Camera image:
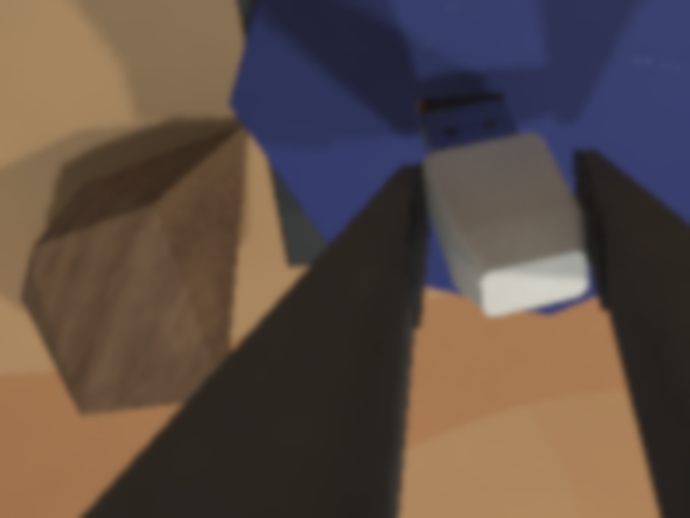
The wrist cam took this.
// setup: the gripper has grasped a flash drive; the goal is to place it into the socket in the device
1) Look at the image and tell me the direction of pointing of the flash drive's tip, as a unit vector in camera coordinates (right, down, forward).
[-0.27, -0.44, 0.86]
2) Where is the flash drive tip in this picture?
(461, 119)
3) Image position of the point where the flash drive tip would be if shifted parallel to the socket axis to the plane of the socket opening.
(461, 105)
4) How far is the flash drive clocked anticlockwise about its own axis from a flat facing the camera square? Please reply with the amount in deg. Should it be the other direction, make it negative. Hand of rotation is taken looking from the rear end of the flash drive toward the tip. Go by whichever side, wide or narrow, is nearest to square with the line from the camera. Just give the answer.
-15.5
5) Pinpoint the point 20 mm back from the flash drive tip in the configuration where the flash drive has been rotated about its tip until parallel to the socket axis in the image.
(464, 205)
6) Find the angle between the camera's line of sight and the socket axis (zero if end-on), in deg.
31.3
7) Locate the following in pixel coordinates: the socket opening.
(461, 110)
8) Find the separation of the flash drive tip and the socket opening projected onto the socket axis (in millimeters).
3.8
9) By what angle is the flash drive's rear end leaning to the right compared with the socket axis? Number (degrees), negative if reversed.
12.5
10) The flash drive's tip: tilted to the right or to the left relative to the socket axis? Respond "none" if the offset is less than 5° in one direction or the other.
left
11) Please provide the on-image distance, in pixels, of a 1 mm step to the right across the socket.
7.0
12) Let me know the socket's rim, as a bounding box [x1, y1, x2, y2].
[416, 92, 505, 128]
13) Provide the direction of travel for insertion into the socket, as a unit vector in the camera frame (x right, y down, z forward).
[-0.05, -0.44, 0.89]
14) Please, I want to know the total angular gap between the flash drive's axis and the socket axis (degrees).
12.6
